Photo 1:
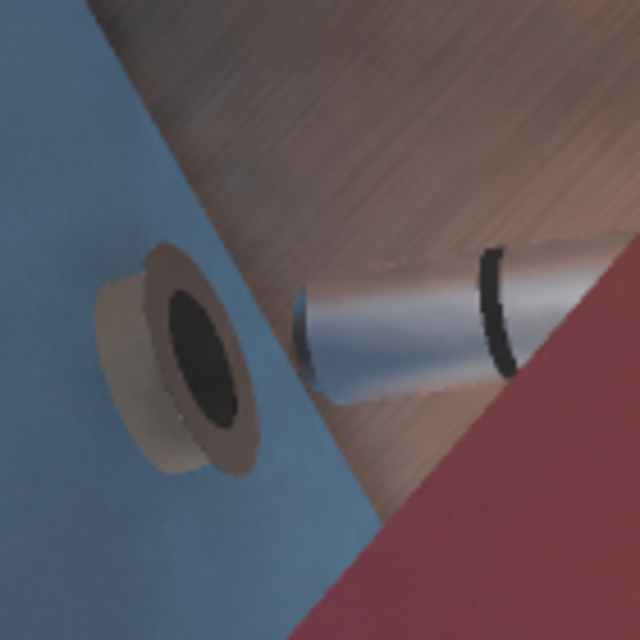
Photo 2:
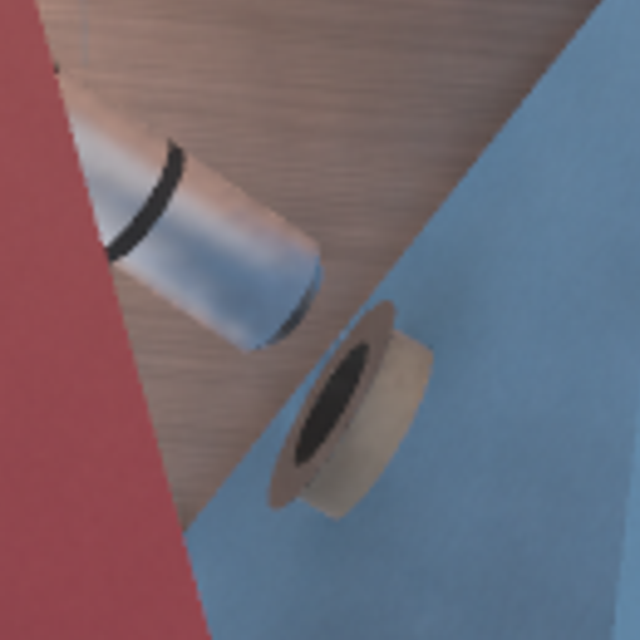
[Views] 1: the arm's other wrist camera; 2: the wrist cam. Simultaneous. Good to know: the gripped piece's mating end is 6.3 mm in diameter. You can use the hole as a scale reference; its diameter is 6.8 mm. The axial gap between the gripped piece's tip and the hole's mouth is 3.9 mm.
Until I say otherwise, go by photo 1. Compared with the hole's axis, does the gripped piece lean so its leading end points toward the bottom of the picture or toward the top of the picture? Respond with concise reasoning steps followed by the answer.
Leading end at (308, 342)
10 mm back along its center line: (519, 311)
If it were straight, that would be at (511, 278)
The difference has a component of 33.9 px toward the bottom of the picture
At about 21.08 px/mm, that's 33.9 / 21.08 = 1.6 mm
Its rear end leans asin(1.6 / 10) = 9° that way, so its leading end points toward the top of the picture
Answer: Up
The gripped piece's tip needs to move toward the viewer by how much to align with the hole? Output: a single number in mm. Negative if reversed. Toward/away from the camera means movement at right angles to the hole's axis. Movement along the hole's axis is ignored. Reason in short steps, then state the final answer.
Photo 1: leading end at (308, 342), hole at (202, 360)
Photo 2: leading end at (293, 305), hole at (331, 404)
Let g be the gap along the axis, d the offset away from photo 1's camera, and s the offset downward in photo 1
s ≈ 0.7 mm
In photo 1 it looks 4.7 mm out along the axis: 0.95 g + 0.31 d = 4.7
In photo 2 it looks -3.2 mm across the axis (down is positive): -0.91 d - 0.41 s = -3.2
Solving: g = 3.9 mm, d = 3.2 mm
Answer: 3.2
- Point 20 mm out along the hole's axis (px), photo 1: (616, 230)
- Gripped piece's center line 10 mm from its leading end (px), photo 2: (127, 193)
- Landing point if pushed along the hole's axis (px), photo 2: (361, 345)
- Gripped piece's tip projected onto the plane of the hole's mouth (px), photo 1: (228, 367)
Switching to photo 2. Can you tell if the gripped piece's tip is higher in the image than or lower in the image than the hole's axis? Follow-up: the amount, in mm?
3.2 mm higher
